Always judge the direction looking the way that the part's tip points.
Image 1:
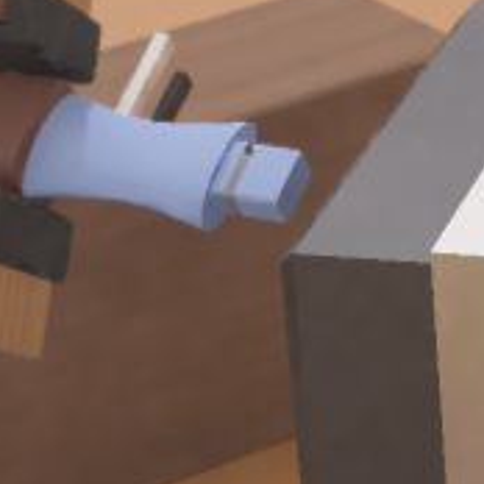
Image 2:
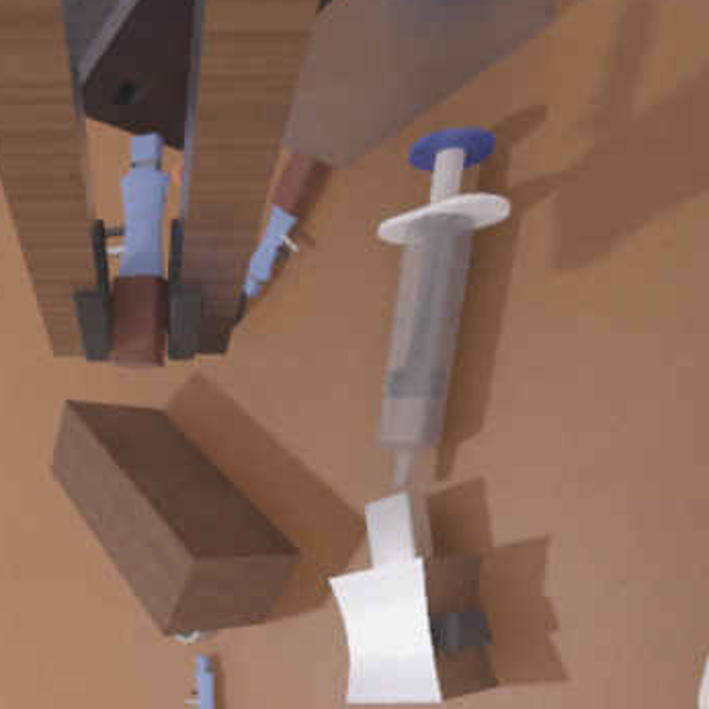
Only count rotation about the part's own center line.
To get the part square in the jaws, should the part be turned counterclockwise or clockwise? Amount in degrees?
Clockwise, 27.3°
